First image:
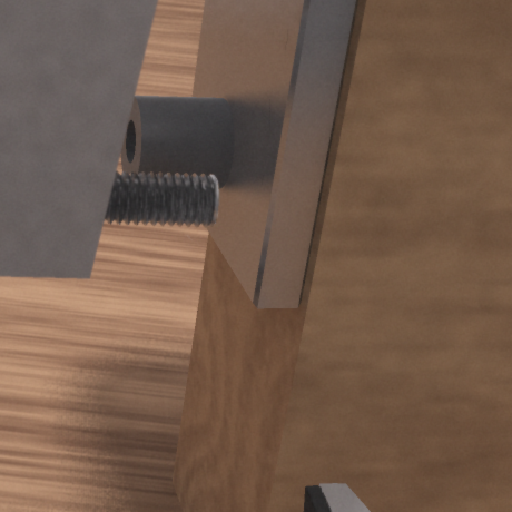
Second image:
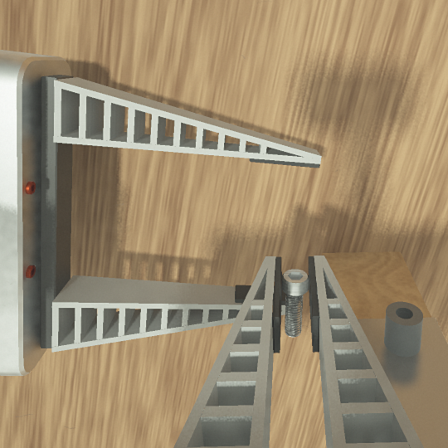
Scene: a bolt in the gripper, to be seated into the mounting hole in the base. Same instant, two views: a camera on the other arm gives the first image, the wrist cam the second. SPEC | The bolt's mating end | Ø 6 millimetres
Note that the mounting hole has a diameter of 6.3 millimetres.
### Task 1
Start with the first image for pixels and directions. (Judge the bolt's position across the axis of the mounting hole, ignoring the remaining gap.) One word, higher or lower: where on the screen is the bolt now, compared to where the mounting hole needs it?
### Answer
lower

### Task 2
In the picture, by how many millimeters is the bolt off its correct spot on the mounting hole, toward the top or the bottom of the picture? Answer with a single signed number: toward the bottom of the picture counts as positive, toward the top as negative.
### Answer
+7.3 mm

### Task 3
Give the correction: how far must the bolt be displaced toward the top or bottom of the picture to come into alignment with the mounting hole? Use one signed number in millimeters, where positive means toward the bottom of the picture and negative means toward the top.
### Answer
-7.3 mm

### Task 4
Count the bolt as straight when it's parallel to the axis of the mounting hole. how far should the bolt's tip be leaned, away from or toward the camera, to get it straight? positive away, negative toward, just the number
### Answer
+3°

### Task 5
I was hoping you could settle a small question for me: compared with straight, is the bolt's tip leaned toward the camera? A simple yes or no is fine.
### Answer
Yes

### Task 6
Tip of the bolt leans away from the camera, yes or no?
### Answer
No

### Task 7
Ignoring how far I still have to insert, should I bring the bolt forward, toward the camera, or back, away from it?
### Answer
I should bring it back.

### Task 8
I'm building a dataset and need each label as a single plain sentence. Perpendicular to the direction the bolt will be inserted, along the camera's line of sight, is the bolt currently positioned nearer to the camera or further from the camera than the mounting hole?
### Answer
It is positioned nearer to the camera.

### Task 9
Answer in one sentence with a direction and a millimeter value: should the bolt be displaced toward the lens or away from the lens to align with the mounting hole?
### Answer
It should be displaced 41.6 mm away from the lens.
